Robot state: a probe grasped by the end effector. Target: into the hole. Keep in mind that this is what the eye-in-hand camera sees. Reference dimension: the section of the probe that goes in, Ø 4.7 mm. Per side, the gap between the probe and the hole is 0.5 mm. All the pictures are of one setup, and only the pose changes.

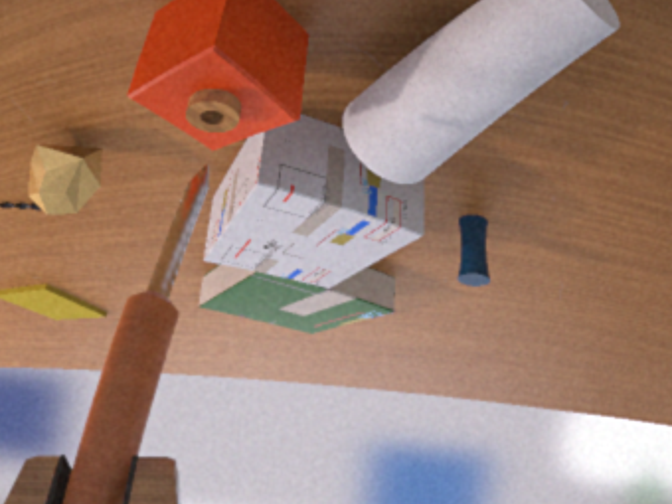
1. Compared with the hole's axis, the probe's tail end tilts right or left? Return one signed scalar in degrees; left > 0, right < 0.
8
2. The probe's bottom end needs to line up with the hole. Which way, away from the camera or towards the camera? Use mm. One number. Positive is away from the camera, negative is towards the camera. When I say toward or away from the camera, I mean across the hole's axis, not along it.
-4
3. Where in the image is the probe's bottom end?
(206, 165)
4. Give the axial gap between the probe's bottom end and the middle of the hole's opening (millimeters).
12 mm

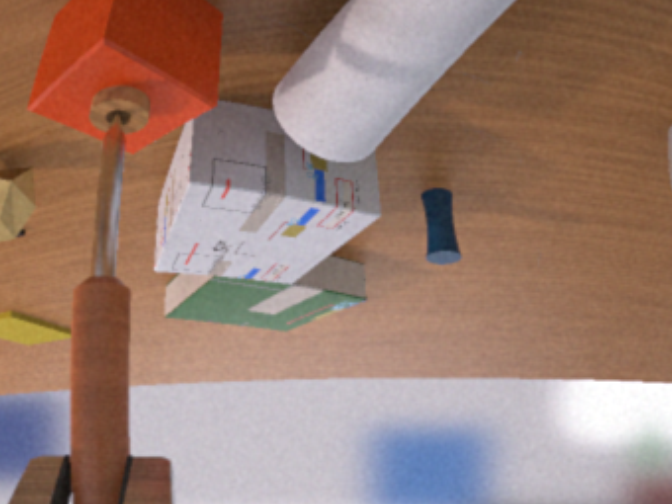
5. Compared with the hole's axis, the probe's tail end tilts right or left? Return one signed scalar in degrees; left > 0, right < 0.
-1
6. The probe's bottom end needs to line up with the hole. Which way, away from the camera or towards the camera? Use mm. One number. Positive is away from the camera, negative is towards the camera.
2
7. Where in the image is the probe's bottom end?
(117, 114)
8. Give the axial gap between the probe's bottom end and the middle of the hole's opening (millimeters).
0 mm

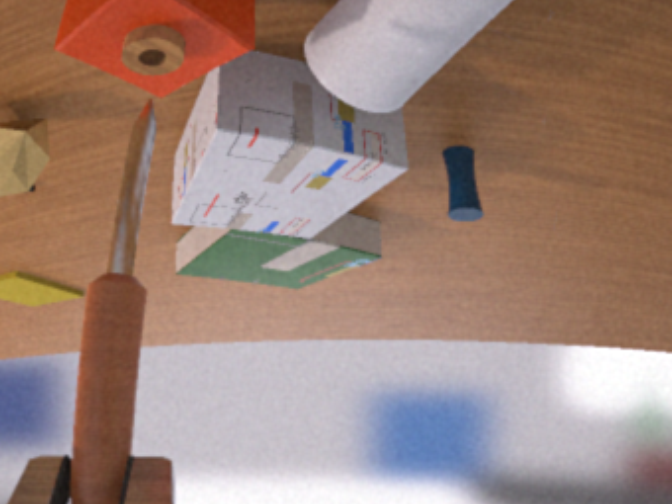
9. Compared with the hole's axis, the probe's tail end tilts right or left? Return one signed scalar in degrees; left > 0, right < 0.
5
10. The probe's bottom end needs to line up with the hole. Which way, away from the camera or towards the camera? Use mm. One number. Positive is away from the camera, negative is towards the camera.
-2
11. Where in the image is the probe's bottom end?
(150, 99)
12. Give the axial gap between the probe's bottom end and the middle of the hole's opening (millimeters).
10 mm

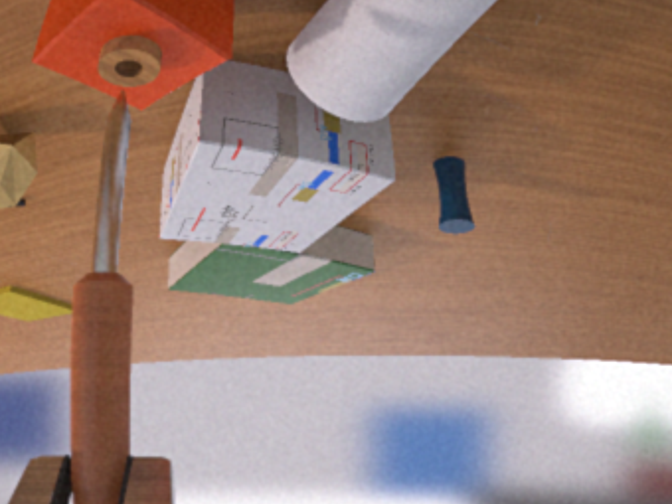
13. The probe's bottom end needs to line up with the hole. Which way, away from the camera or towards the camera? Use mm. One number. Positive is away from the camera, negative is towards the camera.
1
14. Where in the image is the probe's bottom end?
(122, 90)
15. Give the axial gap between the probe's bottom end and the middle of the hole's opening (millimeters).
7 mm

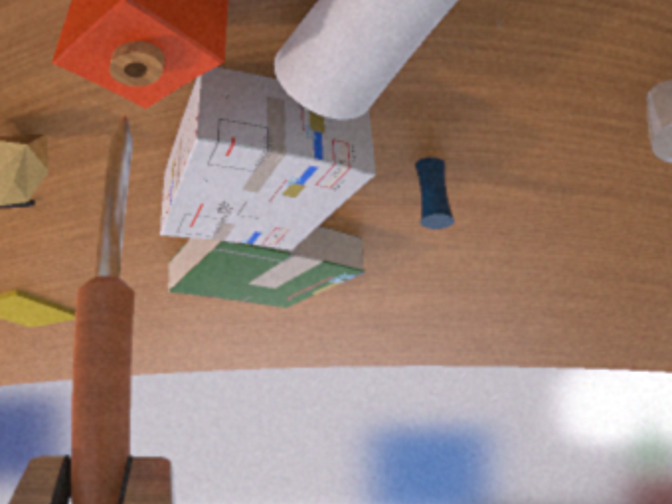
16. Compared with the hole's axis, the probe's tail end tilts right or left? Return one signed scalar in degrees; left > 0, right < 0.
0
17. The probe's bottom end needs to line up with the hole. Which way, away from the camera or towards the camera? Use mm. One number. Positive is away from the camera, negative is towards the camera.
5
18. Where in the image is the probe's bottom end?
(125, 116)
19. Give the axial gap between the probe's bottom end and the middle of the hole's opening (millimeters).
19 mm
